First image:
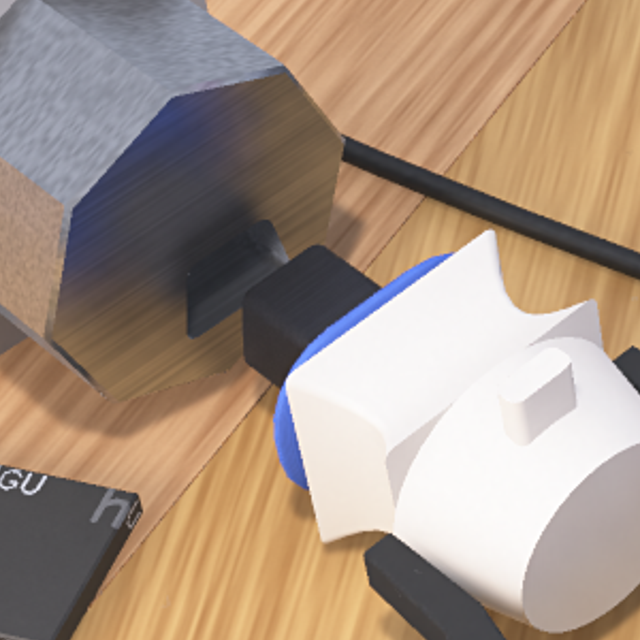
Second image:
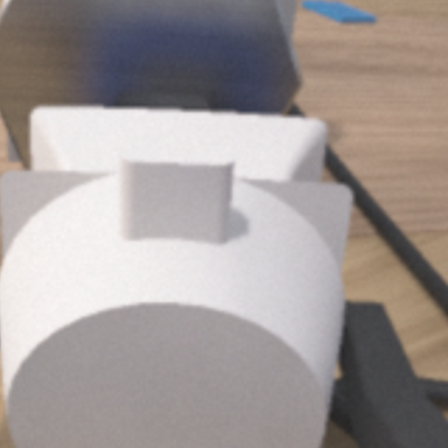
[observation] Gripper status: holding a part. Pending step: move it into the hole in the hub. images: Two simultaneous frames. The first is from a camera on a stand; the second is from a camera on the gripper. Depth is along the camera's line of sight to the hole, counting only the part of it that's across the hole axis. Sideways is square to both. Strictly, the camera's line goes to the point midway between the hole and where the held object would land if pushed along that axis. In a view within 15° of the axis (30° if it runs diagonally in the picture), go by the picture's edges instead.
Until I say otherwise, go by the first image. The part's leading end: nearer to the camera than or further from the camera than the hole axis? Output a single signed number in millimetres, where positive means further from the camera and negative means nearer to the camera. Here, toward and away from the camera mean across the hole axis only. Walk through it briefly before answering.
The first image: leading end at [286, 297], hole at [234, 275]
The second image: leading end at [177, 157], hole at [160, 129]
Let g be the gap along the axis, d the offset away from the first image's camera, and s the offset downward in the first image
s ≈ -2.7 mm
In the first image it looks 11.2 mm out along the axis: 0.78 g + 0.63 d = 11.2
In the second image it looks 6.0 mm out along the axis: 0.35 g + 0.8 d + 0.48 s = 6.0
Solving: g = 10.8 mm, d = 4.4 mm
Answer: 4.4
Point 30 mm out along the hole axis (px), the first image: [328, 345]
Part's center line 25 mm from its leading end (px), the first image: [366, 356]
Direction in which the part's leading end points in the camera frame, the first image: [-0.68, -0.44, 0.58]
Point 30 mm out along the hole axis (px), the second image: [155, 179]
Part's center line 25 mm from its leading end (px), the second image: [175, 203]
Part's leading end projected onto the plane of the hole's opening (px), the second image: [178, 140]
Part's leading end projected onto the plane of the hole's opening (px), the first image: [253, 272]
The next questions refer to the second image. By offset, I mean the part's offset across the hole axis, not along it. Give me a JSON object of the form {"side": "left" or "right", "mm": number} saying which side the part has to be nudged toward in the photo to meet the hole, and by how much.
{"side": "left", "mm": 4.5}
